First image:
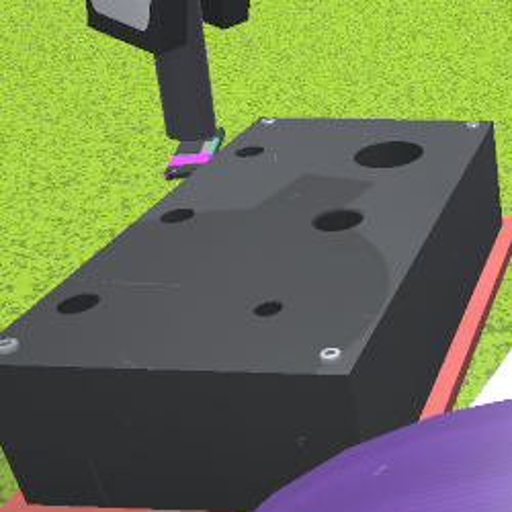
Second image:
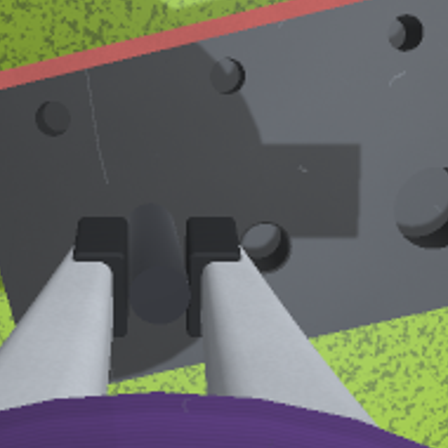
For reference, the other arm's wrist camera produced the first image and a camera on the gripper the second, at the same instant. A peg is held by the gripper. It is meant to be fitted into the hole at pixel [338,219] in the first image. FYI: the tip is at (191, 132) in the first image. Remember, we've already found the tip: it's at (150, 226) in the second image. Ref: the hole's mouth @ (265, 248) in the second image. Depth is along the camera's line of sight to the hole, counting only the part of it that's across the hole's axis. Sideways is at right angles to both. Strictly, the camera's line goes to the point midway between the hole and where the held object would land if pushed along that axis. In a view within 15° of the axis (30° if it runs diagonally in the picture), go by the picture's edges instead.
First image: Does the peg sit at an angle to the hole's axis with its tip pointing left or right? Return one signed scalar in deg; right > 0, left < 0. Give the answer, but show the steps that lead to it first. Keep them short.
Tip at (191, 132)
10 mm back along its center line: (185, 89)
If it were straight, that would be at (180, 89)
The difference has a component of 5.1 px right
At about 5.13 px/mm, that's 5.1 / 5.13 = 1.0 mm
Its back end leans asin(1.0 / 10) = 6° that way, so its tip points left
Final answer: -6
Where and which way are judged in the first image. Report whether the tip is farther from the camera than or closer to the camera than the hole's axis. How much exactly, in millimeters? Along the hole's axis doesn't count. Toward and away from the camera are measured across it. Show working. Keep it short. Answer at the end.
The first image: tip at (191, 132), hole at (338, 219)
The second image: tip at (150, 226), hole at (265, 248)
Let g be the gap along the axis, d the offset away from the first image's camera, and s the offset to the right in the first image
s ≈ -27.6 mm
In the first image it looks 23.9 mm out along the axis: 0.9 g + 0.43 d + 0.03 s = 23.9
In the second image it looks -18.4 mm across the axis (right is positive): 0.98 d + 0.18 s = -18.4
Solving: g = 34.0 mm, d = -13.7 mm
Final answer: closer, 13.7 mm
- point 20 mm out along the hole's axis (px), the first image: (324, 148)
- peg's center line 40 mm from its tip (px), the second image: (159, 293)
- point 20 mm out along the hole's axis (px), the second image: (275, 266)
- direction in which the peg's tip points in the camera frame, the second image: [-0.05, -0.31, 0.95]
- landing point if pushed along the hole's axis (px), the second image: (151, 201)
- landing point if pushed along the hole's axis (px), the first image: (226, 265)
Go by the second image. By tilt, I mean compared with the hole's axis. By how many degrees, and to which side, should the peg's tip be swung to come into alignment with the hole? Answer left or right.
3 degrees, right
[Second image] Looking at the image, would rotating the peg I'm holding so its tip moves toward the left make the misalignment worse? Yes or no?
Yes
